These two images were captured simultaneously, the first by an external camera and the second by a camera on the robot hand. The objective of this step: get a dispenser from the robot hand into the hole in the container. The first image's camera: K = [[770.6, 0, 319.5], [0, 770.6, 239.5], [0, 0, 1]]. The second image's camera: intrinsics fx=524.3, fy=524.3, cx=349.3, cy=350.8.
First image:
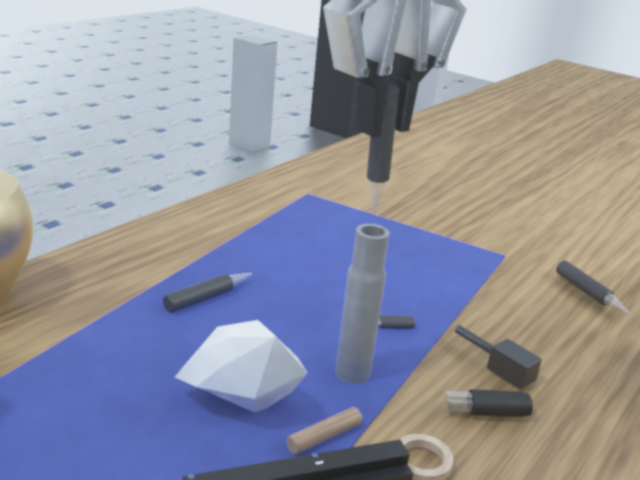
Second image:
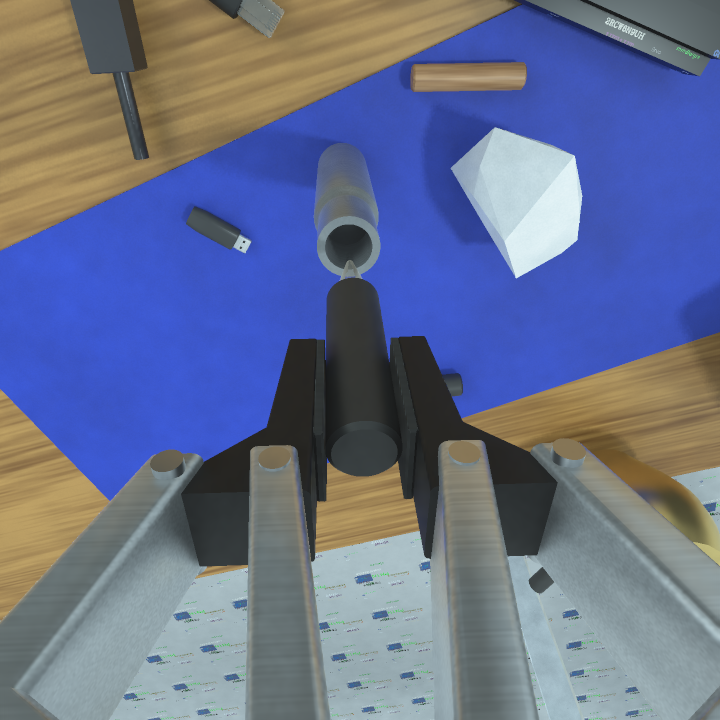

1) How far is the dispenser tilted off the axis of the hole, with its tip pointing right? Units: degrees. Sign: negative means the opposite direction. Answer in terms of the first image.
2
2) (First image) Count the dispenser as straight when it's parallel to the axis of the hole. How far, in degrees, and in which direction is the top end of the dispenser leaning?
2° to the left
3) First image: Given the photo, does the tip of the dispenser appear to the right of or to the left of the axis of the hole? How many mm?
Left, 1 mm
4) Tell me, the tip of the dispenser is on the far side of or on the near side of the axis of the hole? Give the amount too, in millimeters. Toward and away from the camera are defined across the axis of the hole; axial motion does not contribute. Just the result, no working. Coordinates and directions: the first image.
Far side, 1 mm
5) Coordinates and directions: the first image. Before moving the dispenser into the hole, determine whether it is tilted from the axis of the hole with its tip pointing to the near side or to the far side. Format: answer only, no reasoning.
Near side
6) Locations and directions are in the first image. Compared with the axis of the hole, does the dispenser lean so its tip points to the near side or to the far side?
Near side
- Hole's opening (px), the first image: [372, 231]
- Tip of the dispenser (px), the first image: [374, 214]
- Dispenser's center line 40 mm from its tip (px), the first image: [380, 149]
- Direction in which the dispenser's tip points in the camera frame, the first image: [-0.07, 0.91, 0.41]
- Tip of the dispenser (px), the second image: [349, 263]
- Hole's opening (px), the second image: [348, 247]
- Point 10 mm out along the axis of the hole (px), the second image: [349, 259]
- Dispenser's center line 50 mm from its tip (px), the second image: [357, 363]
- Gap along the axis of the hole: 11 mm
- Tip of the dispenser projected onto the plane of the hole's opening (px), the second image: [348, 249]
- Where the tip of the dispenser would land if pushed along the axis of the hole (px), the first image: [372, 230]
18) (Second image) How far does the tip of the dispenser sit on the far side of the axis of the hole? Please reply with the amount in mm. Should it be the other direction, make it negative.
1
